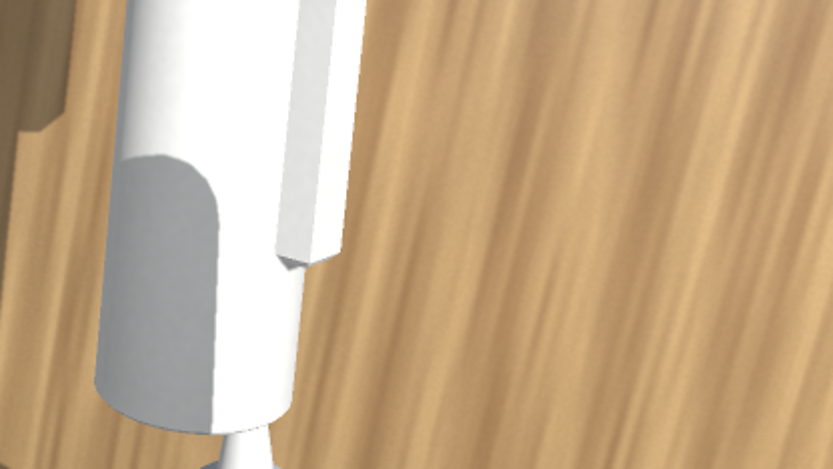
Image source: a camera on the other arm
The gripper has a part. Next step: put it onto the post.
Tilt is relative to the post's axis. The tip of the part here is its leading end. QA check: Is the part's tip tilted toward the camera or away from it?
The tip is tilted 2° toward the camera.

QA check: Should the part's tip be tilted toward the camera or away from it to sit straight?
The tip should be tilted 2° away from the camera.

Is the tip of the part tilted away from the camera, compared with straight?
No

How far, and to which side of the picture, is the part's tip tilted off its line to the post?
3° to the left

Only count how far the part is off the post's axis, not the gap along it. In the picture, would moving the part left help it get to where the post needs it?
No

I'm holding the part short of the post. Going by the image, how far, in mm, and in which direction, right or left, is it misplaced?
4 mm, left
